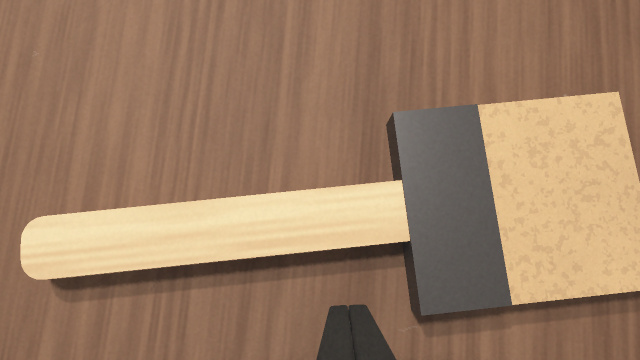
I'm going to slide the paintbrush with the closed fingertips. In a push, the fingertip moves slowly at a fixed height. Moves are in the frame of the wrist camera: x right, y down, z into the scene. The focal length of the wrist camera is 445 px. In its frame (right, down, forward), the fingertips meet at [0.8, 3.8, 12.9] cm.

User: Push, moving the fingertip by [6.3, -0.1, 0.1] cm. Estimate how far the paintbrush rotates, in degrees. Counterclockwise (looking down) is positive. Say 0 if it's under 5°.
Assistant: 31
